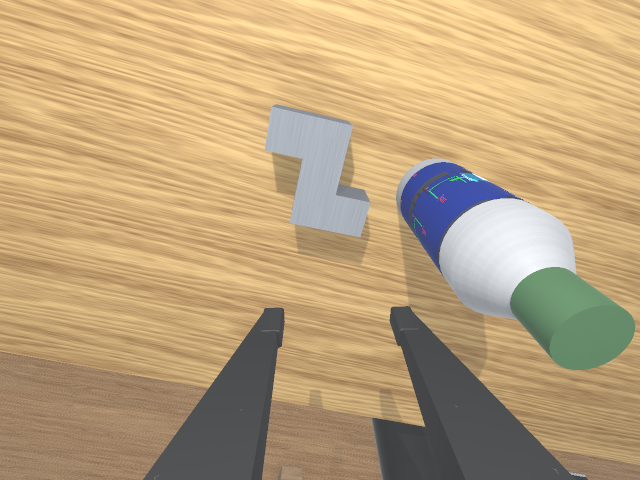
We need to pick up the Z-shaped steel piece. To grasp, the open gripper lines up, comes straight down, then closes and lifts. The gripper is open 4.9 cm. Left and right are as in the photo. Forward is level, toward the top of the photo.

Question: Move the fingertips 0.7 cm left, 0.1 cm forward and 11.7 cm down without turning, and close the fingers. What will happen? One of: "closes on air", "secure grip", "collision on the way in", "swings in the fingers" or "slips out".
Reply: collision on the way in

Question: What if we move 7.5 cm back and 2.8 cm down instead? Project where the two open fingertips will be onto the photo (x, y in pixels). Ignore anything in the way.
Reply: [293, 384] and [370, 383]

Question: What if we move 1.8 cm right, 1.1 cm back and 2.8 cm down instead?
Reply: [321, 299] and [409, 298]

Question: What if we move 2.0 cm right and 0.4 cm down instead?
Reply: [328, 309] and [430, 308]

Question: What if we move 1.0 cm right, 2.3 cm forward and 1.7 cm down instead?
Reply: [305, 253] and [406, 252]

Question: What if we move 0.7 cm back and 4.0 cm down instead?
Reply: [290, 282] and [375, 281]

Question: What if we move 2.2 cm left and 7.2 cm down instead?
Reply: [259, 248] and [334, 247]

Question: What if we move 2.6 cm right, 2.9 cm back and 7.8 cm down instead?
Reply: [332, 280] and [400, 280]

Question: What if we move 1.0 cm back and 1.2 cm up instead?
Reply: [283, 350] and [393, 348]
